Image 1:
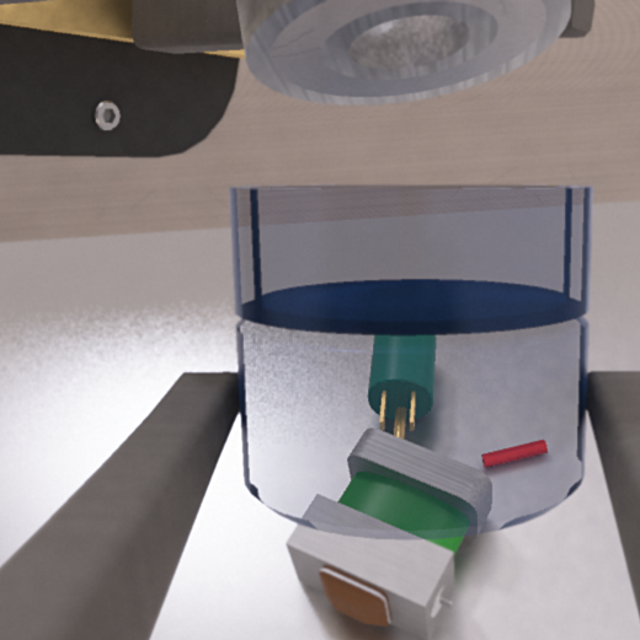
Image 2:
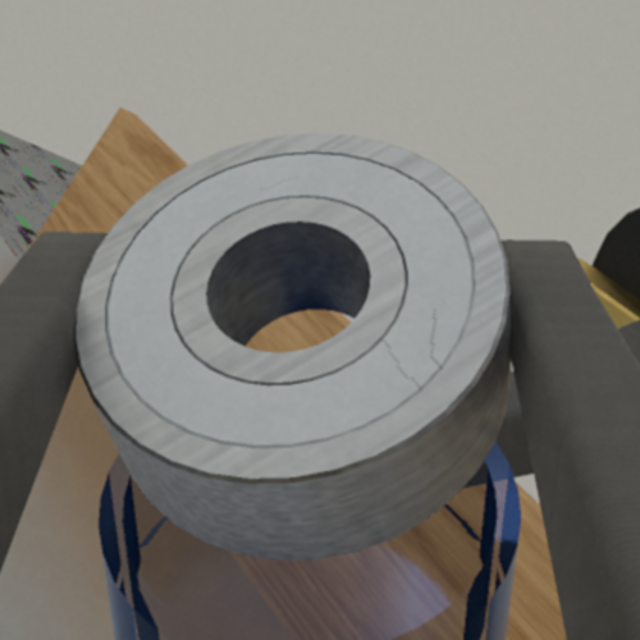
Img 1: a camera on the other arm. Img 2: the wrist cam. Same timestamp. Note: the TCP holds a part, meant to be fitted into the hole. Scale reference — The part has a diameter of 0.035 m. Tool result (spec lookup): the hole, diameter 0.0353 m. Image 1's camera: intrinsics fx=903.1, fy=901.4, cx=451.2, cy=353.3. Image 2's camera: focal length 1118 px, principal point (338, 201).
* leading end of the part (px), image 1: (410, 44)
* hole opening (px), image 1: (412, 186)
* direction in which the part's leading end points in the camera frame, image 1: [0.17, 0.98, -0.06]
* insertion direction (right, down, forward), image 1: [0.00, 0.98, 0.20]
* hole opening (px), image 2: (310, 493)
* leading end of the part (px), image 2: (309, 370)
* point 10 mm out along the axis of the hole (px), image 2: (310, 413)
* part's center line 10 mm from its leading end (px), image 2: (292, 301)
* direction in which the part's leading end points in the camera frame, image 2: [0.12, 0.67, 0.73]
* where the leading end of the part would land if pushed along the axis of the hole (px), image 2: (310, 494)
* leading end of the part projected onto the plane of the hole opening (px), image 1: (411, 186)
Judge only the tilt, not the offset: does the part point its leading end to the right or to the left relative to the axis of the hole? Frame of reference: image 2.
right
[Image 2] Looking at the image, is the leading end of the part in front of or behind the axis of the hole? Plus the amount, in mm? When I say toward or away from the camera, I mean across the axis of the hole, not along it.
0 mm
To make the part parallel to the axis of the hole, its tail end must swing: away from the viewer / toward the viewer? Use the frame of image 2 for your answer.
away
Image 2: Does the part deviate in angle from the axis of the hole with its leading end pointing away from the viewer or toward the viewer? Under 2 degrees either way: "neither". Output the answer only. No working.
away
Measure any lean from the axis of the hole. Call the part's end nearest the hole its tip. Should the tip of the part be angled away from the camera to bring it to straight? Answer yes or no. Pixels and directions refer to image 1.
yes
